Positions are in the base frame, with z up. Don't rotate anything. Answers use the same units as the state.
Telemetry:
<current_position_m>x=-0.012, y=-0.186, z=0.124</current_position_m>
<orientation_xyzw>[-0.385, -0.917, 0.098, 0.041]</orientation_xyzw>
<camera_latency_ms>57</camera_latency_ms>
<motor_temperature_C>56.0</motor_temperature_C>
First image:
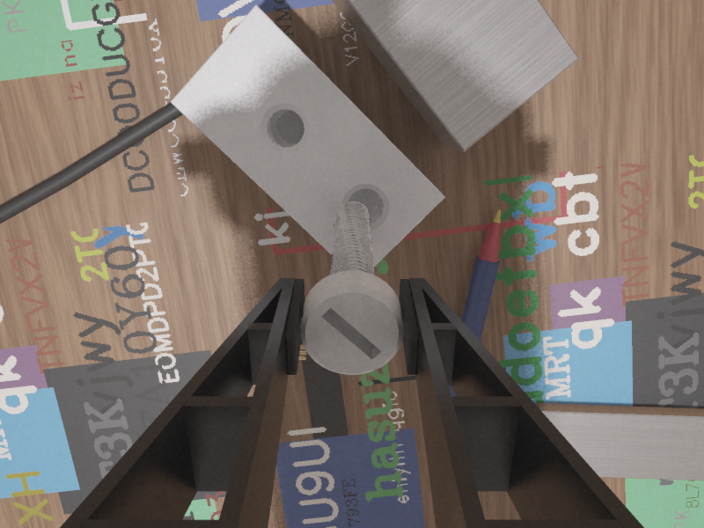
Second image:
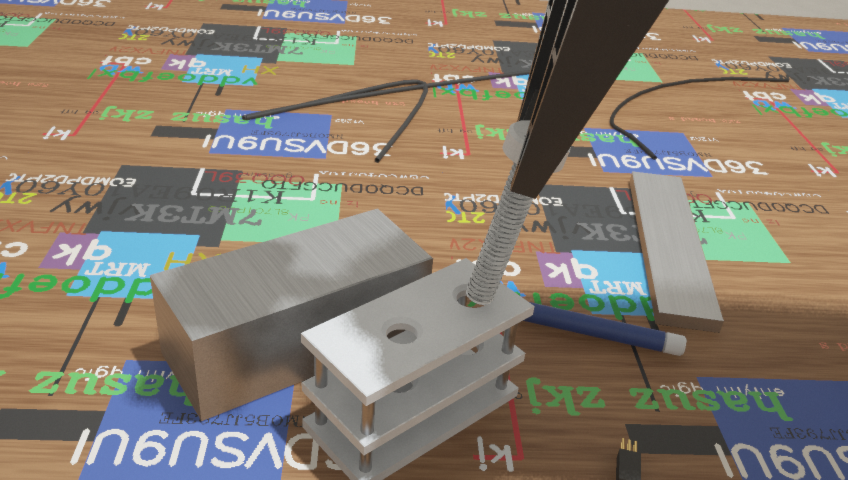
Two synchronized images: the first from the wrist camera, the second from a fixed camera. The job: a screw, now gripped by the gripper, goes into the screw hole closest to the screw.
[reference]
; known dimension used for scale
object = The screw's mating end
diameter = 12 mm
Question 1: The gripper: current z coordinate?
0.124 m
